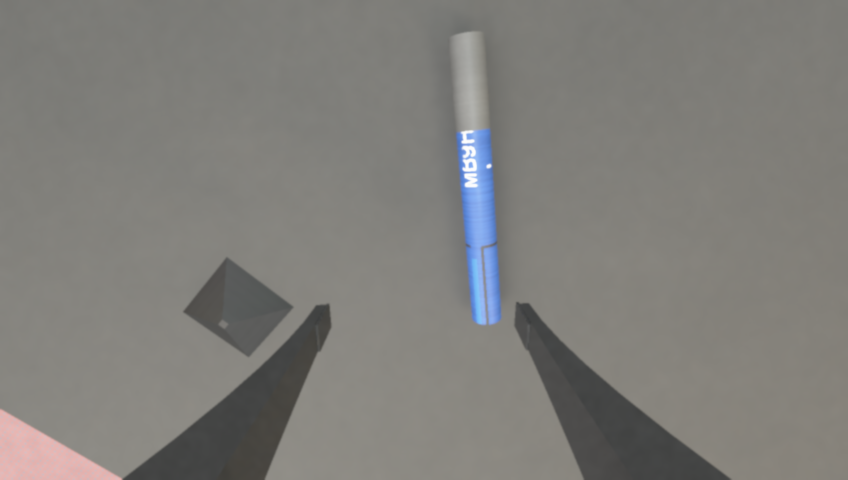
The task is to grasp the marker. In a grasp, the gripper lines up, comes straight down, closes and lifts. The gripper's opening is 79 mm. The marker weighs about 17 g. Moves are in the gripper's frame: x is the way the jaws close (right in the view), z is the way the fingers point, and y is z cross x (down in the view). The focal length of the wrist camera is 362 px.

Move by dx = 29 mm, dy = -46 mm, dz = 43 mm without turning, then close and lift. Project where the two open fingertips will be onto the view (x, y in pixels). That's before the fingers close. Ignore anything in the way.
(402, 191) and (558, 190)

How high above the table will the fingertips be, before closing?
5 mm

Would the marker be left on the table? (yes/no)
no

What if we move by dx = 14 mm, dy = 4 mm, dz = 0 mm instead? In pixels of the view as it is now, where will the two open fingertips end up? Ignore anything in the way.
(364, 323) and (547, 322)

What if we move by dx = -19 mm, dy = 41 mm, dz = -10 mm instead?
(290, 411) and (471, 409)
